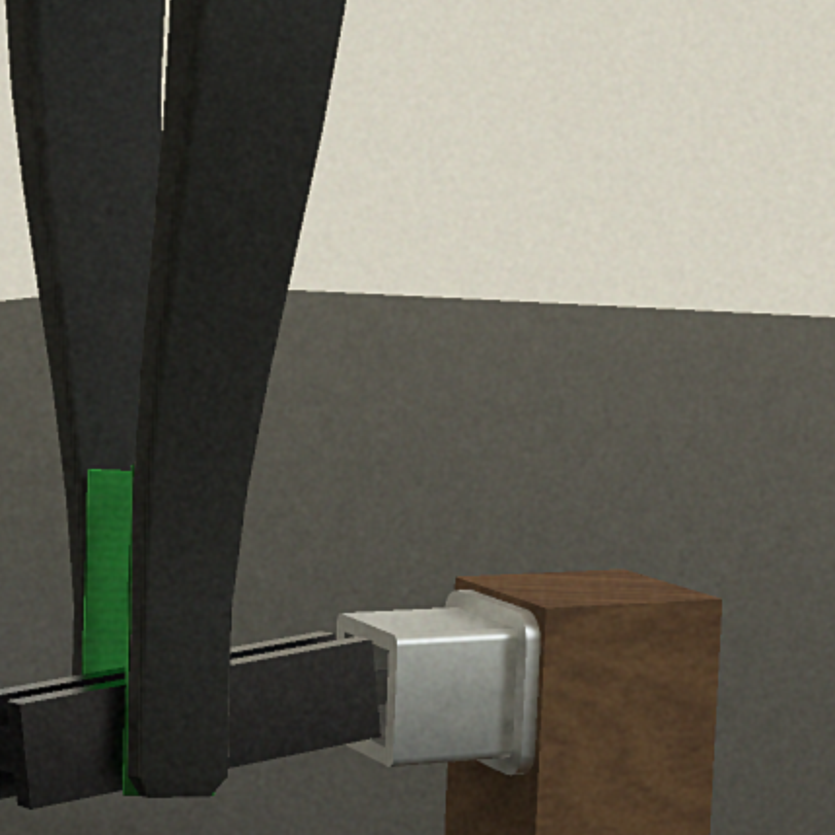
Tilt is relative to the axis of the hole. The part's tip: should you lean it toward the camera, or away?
toward
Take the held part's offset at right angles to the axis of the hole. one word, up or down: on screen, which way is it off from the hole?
up
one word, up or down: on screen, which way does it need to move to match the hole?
down
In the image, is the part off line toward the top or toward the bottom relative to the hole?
Toward the top
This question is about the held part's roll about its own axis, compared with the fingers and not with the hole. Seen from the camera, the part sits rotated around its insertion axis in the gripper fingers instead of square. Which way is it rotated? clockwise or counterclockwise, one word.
clockwise
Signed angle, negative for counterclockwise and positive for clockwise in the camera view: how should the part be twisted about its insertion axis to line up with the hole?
6°
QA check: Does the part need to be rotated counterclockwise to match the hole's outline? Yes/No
No
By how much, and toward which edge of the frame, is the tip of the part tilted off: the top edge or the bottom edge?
6° toward the top edge
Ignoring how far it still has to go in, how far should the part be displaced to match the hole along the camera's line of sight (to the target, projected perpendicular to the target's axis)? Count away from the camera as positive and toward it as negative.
+19.4 mm
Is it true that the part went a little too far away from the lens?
No
